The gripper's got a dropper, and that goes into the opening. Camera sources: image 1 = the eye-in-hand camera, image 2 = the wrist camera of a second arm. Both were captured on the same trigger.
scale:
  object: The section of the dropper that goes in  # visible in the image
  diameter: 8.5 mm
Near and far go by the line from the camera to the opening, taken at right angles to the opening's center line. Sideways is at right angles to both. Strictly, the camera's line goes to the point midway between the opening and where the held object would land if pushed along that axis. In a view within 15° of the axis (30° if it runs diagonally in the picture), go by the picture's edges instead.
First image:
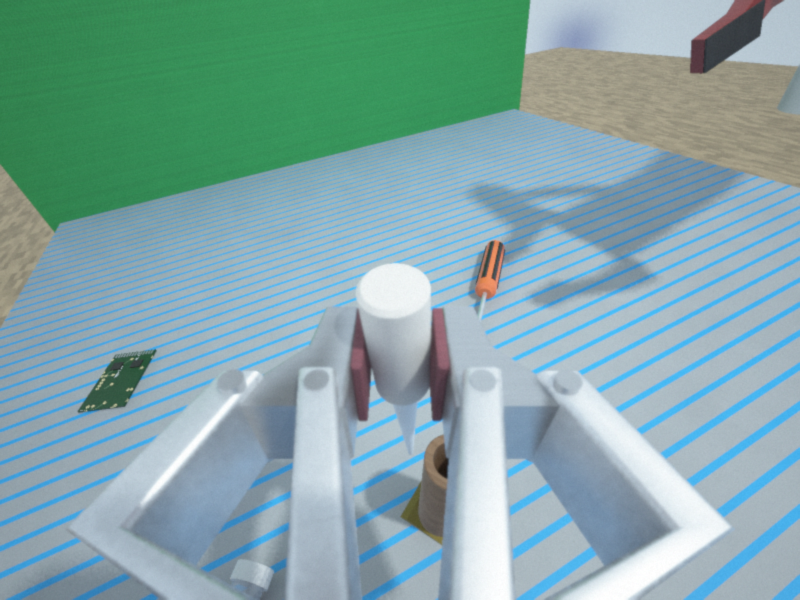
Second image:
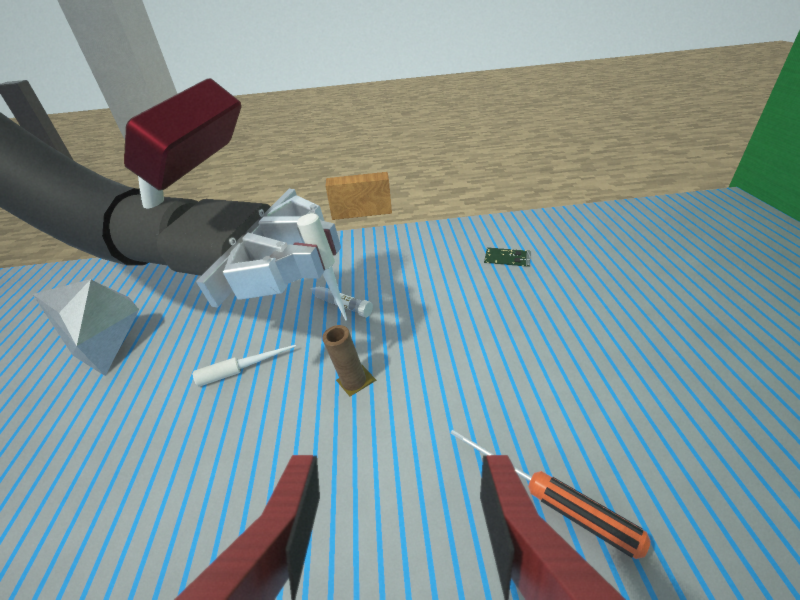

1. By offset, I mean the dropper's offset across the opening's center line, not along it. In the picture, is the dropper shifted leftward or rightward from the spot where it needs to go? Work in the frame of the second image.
It's shifted rightward.

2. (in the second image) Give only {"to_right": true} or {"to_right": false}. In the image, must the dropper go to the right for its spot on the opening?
{"to_right": false}

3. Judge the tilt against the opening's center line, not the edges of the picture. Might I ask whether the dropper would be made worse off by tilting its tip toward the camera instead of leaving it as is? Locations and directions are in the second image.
Yes

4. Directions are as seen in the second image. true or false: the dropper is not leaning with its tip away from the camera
true

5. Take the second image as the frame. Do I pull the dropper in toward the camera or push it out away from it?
Pull it in toward the camera, 9.9 mm.

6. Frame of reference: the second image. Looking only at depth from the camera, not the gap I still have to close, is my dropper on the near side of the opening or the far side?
It's on the far side.
